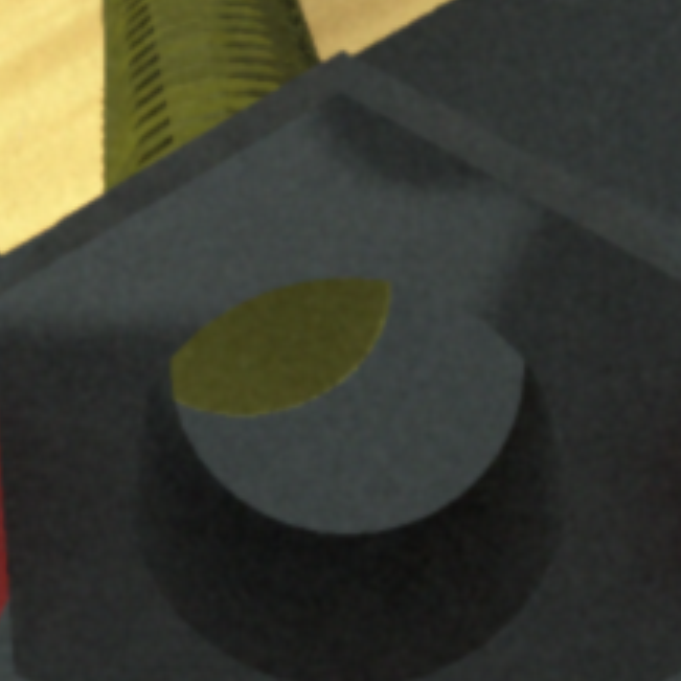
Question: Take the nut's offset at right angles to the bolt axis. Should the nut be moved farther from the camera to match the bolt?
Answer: Yes
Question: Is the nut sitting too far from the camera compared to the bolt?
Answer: No
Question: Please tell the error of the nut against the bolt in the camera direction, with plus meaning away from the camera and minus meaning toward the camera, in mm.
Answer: -3.6 mm
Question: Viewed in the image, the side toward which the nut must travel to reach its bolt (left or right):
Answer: Left
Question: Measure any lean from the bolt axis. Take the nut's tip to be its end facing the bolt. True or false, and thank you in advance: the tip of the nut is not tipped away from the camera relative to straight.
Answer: False
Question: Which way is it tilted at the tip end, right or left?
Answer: right
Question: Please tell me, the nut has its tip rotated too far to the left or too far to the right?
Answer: Too far to the right.
